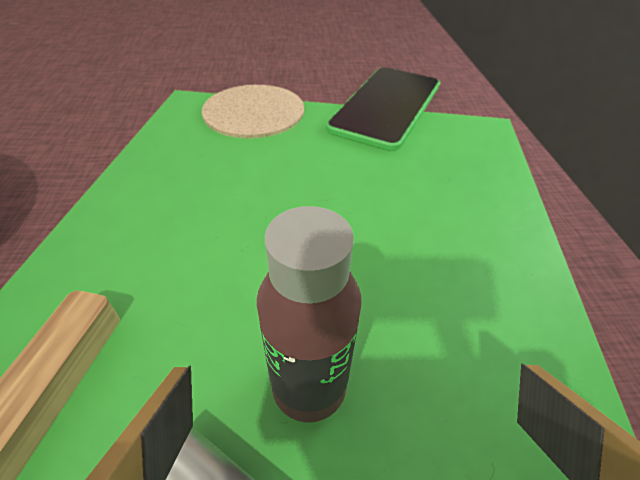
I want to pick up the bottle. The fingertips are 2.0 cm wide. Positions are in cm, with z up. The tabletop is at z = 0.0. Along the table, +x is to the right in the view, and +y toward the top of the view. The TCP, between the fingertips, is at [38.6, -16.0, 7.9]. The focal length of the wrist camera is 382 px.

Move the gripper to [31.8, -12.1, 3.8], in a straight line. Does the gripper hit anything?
Yes.

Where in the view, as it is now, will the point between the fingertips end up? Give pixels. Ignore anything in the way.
[196, 342]

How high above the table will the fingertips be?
3.8 cm

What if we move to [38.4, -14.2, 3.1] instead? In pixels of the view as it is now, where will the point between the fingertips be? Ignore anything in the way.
[340, 396]

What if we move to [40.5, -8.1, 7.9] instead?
[389, 220]

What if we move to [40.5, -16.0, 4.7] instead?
[400, 427]
